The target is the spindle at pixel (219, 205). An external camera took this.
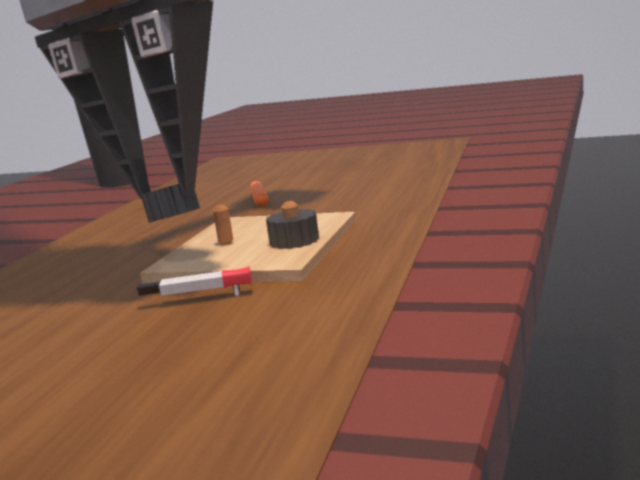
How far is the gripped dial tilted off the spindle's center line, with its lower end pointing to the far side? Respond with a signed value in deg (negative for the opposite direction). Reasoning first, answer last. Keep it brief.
If it were straight, the gripped dial would be seen about 77° from end-on
It's seen about 91° from end-on
Its back end leans 91 - 77 = 14° to the far side, so its lower end points to the near side
Final answer: -14
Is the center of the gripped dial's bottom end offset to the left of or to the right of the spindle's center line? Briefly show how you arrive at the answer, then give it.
Lower end at [174, 215], spindle at [219, 205]
Gap along the axis ≈ 3.7 mm
Pushed straight on, it lands at [176, 222]
Its miss has a component of 45.9 px left
Scale that way ≈ 1.96 px/mm
Offset = 45.9 / 1.96 = 23.4 mm
Final answer: left
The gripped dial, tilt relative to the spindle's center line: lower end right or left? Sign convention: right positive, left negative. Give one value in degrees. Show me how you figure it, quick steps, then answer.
Lower end at [174, 215]
10 mm back along its center line: [169, 196]
If it were straight, that would be at [171, 196]
The difference has a component of 2.4 px left
At about 2.05 px/mm, that's 2.4 / 2.05 = 1.2 mm
Its back end leans asin(1.2 / 10) = 7° that way, so its lower end points right
Final answer: 7
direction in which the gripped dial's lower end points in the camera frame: [0.28, 0.96, 0.07]
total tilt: 15°
